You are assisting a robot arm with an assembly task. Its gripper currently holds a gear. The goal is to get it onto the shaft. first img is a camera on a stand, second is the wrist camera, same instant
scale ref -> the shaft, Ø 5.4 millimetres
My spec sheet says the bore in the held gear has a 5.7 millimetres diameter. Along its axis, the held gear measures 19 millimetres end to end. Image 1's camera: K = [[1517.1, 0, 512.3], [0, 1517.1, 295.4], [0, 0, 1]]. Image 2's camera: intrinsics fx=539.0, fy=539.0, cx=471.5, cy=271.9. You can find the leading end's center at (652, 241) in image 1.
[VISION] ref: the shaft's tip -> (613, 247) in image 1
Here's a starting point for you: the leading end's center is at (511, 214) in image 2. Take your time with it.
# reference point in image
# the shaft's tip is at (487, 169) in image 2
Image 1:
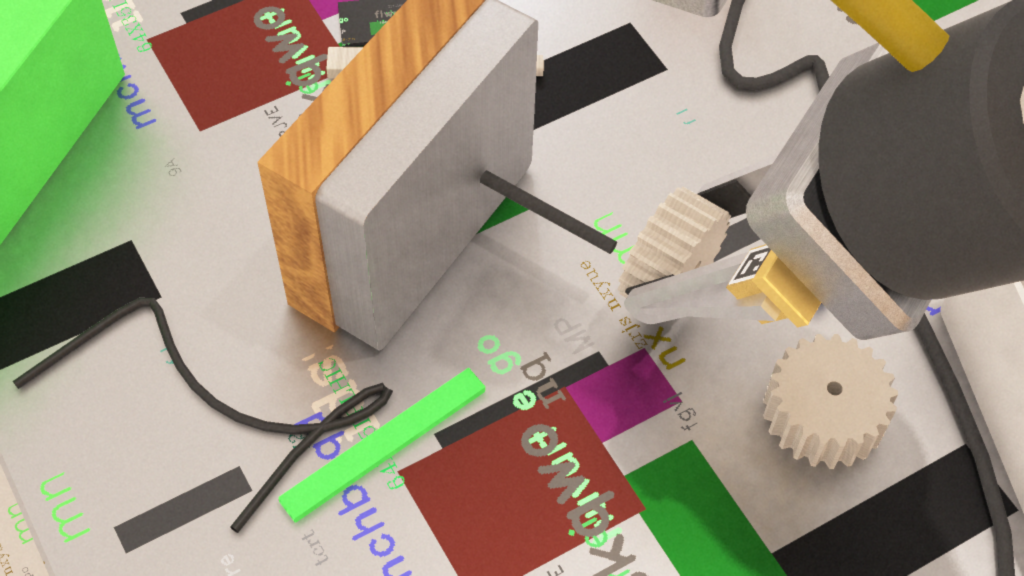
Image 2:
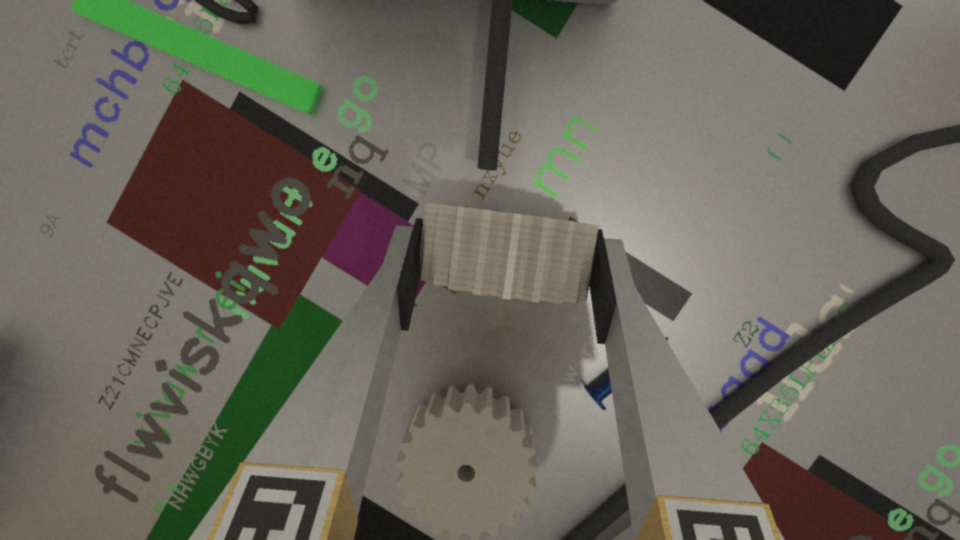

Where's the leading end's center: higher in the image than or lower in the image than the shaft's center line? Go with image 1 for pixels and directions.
Higher

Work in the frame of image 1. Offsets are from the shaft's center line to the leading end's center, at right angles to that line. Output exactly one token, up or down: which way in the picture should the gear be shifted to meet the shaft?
down

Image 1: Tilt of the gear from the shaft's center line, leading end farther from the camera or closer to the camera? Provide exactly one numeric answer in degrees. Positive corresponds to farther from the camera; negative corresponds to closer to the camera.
1

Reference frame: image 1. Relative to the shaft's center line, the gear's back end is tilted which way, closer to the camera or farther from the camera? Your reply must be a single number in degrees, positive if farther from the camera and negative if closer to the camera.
-1

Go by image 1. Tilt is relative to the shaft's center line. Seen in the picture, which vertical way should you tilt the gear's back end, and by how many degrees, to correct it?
Up, 2°

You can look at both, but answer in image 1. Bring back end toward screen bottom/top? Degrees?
Toward screen top, 2°
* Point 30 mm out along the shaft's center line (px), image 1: (683, 286)
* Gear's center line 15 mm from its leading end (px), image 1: (686, 261)
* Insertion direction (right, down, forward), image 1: [-0.84, -0.48, 0.27]
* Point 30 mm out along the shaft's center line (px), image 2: (477, 278)
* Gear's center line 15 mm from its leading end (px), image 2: (503, 270)
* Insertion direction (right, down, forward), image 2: [0.09, -0.99, -0.10]
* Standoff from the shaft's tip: 11.6 mm
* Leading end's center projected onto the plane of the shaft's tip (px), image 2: (515, 170)
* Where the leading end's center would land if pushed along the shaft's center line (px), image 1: (625, 226)

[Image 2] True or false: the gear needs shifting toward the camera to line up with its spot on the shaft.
False
